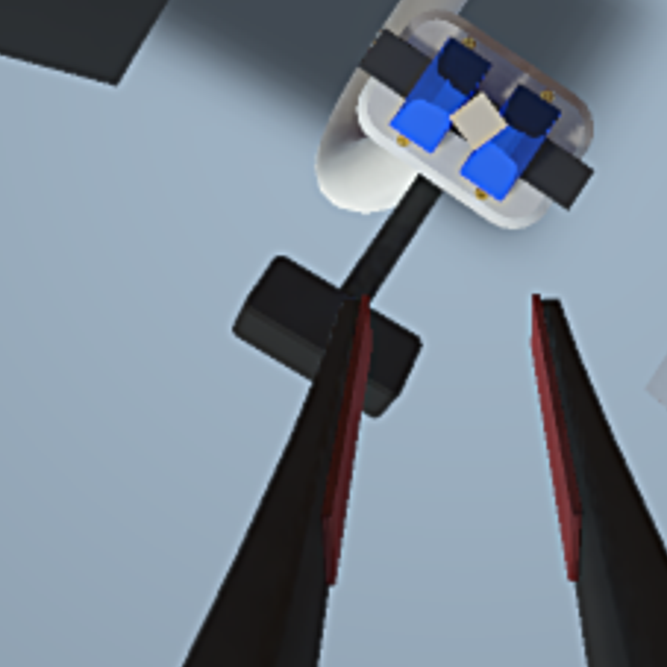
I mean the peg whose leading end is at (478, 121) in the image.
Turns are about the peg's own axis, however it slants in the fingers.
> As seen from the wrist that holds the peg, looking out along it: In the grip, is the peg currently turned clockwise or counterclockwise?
Counterclockwise

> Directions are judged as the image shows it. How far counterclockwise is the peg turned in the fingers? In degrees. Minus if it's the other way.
-19

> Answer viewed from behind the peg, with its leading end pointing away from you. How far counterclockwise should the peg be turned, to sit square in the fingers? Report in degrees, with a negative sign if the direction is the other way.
-19

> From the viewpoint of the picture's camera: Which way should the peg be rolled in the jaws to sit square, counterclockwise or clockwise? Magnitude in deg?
19° counterclockwise
